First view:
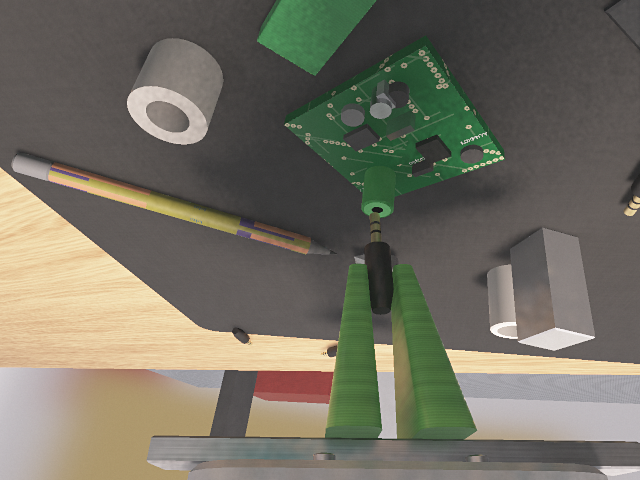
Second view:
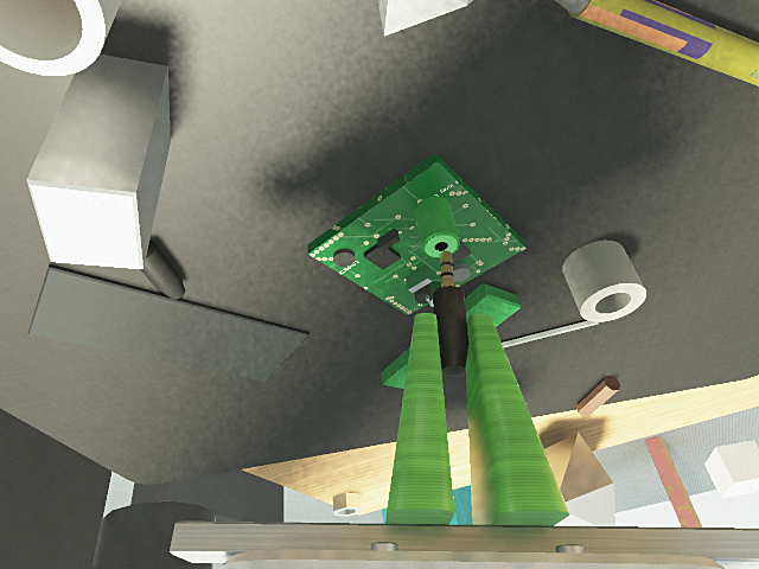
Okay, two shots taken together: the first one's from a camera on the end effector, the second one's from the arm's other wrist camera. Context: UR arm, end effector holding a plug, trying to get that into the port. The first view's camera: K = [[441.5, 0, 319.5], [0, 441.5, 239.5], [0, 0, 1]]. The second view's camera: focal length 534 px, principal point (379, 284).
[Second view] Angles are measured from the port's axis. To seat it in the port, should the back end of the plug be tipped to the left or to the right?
right

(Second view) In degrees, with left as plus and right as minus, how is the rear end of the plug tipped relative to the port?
+8°

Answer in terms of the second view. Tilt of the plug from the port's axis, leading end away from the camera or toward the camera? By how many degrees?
3° toward

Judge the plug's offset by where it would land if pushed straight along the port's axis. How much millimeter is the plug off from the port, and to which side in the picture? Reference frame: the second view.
0.7 mm to the right

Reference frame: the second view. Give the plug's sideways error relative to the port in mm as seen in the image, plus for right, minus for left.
+0.7 mm

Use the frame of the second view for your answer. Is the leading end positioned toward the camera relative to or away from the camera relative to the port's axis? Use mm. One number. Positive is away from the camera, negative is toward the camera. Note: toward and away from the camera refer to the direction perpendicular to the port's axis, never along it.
+0.7
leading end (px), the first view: (374, 214)
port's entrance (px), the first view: (377, 209)
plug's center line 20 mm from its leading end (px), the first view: (378, 264)
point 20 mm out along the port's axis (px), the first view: (373, 261)
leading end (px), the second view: (445, 253)
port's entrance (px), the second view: (441, 246)
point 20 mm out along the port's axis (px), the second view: (454, 302)
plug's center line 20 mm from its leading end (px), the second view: (449, 313)
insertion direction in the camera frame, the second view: [-0.11, -0.78, 0.62]
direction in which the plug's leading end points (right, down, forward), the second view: [0.01, -0.83, 0.55]
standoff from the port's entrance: 2.2 mm
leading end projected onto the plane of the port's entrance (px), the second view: (444, 247)
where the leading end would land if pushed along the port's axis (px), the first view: (374, 208)
